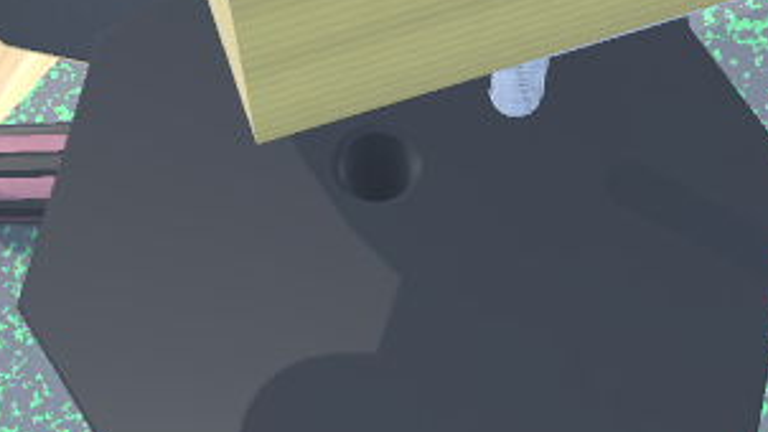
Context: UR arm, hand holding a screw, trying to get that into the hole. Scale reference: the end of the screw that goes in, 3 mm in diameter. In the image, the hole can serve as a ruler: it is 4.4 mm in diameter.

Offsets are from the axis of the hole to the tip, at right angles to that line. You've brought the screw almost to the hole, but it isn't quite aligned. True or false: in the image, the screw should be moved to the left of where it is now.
True
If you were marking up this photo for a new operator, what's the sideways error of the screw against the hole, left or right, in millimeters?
Right, 8 mm
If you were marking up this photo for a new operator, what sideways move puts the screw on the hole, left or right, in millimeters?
Left, 8 mm
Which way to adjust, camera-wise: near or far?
Near.
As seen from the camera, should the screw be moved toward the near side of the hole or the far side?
near
